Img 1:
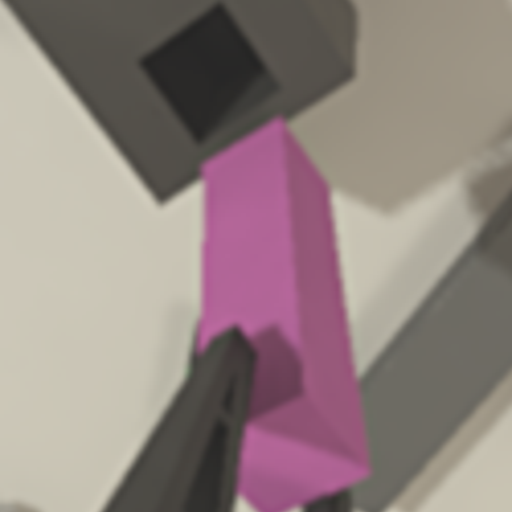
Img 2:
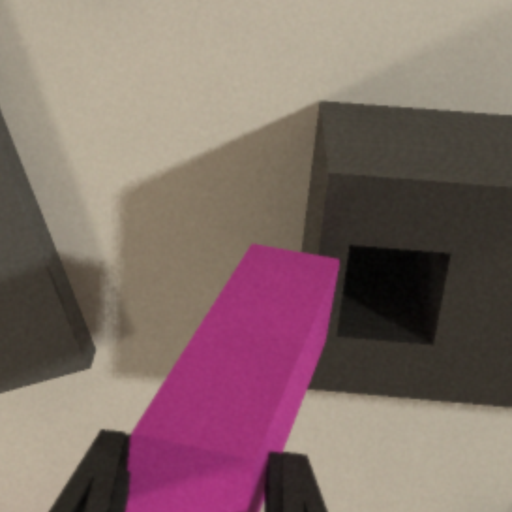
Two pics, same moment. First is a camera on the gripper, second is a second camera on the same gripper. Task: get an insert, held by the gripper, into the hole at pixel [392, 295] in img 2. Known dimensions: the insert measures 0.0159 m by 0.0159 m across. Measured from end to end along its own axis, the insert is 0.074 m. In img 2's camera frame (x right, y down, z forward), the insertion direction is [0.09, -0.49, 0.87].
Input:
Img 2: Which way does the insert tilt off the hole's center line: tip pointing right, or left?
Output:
right

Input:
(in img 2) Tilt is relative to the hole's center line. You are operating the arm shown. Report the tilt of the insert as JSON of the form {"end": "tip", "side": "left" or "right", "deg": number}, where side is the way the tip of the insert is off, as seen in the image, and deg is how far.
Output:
{"end": "tip", "side": "right", "deg": 10}

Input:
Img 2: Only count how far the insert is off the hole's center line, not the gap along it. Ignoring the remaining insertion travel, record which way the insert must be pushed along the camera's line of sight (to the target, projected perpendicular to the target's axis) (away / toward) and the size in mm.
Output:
Away, 5.3 mm

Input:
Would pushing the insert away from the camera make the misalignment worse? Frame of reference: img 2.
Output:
No

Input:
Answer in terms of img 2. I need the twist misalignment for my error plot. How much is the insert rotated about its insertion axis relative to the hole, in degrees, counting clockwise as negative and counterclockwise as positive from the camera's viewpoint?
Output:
-2°

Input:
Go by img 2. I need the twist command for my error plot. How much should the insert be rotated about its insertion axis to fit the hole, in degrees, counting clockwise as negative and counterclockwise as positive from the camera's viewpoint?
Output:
2°

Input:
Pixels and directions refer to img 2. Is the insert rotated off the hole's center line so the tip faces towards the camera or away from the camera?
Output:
away

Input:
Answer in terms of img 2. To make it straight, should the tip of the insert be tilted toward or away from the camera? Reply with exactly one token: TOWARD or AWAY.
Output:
TOWARD

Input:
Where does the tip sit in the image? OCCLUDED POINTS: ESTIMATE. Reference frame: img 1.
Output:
(267, 175)

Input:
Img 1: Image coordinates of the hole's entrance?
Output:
(209, 75)

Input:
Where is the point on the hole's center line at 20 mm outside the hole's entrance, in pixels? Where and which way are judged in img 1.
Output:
(195, 109)

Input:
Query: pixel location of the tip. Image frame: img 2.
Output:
(289, 292)

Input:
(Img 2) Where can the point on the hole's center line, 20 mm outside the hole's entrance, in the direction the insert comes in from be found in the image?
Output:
(402, 342)

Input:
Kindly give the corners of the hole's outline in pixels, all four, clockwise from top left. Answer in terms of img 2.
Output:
(349, 244), (451, 253), (433, 345), (336, 336)

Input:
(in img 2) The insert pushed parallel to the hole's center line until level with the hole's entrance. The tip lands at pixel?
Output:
(288, 283)

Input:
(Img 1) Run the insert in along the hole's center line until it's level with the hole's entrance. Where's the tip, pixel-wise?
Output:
(269, 166)

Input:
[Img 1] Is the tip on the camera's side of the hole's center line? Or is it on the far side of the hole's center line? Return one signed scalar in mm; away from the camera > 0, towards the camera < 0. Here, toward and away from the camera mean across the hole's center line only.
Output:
+12.3
